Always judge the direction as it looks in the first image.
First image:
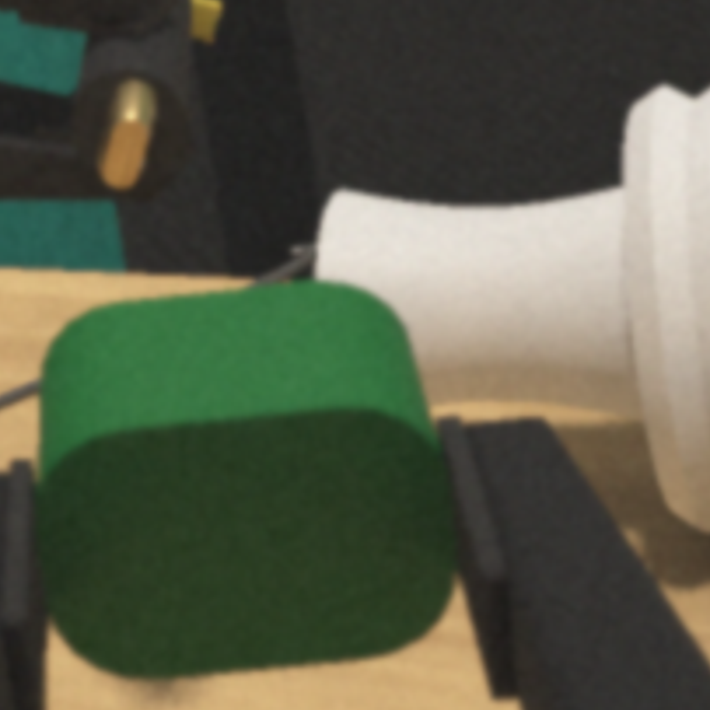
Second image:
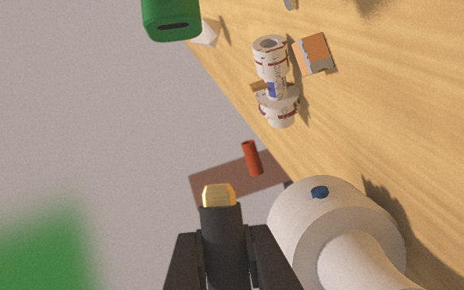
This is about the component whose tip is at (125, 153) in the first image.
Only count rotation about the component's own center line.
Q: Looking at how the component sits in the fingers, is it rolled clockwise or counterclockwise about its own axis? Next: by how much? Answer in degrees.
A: clockwise, 20°

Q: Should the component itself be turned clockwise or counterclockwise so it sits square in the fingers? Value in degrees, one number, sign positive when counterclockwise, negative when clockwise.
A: +20
